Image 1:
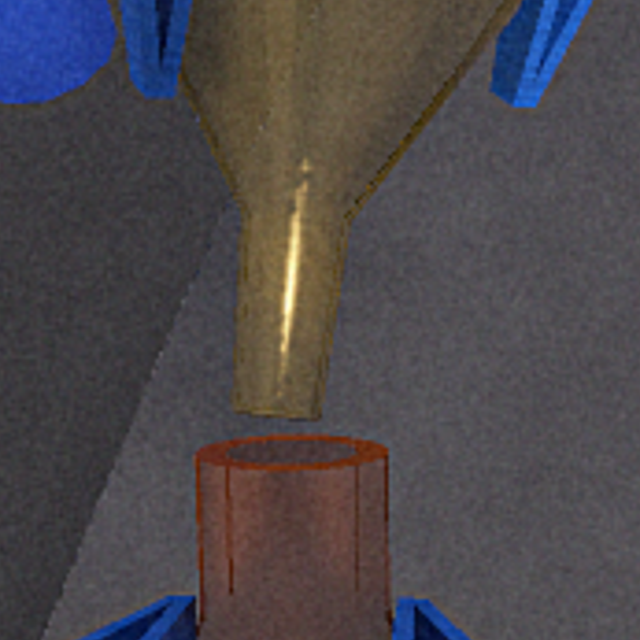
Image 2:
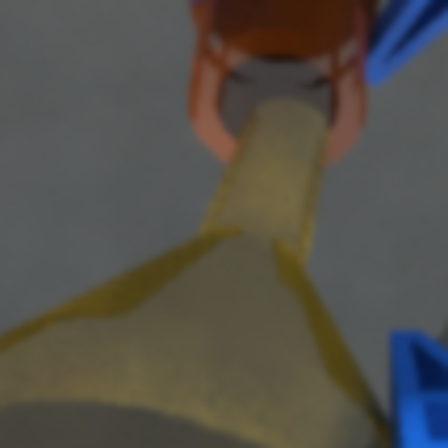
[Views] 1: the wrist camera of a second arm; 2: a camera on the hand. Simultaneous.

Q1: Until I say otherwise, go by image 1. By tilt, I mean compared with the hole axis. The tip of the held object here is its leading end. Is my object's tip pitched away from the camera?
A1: No.
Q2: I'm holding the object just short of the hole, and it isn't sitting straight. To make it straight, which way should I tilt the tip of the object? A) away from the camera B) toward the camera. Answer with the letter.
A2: A
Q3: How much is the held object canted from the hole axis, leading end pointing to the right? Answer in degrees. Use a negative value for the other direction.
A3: -6
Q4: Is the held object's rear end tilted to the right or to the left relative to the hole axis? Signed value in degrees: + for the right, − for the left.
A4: +6
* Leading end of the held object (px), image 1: (275, 416)
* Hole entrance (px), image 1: (291, 451)
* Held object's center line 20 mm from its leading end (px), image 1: (293, 239)
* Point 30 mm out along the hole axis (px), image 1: (288, 180)
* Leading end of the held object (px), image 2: (288, 129)
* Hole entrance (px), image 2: (277, 105)
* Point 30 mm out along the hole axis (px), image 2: (266, 263)
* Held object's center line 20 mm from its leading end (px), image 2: (251, 249)
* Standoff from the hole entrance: 4 mm
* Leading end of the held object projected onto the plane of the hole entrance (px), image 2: (289, 111)
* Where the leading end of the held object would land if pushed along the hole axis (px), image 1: (276, 451)
